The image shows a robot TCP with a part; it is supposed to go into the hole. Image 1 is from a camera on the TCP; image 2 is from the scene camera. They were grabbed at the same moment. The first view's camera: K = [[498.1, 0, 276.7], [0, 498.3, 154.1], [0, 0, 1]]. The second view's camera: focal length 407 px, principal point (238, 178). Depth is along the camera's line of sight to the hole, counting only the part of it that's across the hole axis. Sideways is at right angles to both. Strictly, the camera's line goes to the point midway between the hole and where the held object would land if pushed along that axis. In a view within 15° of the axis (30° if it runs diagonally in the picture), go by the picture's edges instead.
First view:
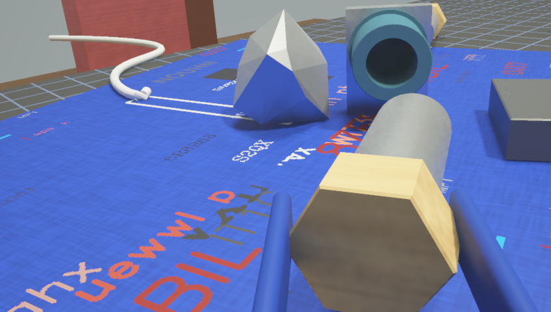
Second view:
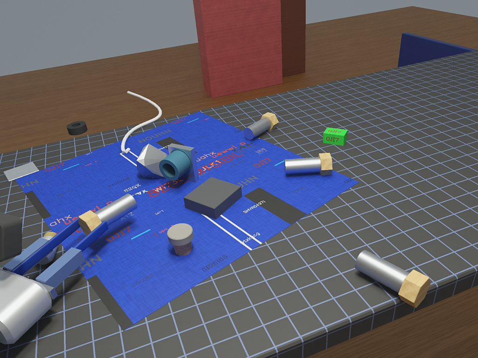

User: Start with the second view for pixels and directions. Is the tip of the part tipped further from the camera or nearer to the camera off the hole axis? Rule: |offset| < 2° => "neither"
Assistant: Nearer
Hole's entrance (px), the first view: (391, 63)
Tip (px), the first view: (412, 129)
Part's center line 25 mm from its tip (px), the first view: (399, 163)
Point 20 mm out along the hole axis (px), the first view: (394, 74)
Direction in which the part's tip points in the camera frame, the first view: [0.36, -0.40, 0.84]
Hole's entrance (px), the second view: (168, 170)
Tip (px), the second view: (131, 201)
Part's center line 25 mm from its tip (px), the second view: (115, 210)
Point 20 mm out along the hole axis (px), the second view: (160, 177)
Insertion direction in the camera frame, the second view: [0.48, -0.49, 0.73]
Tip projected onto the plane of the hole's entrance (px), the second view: (169, 171)
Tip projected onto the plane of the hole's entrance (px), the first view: (393, 65)
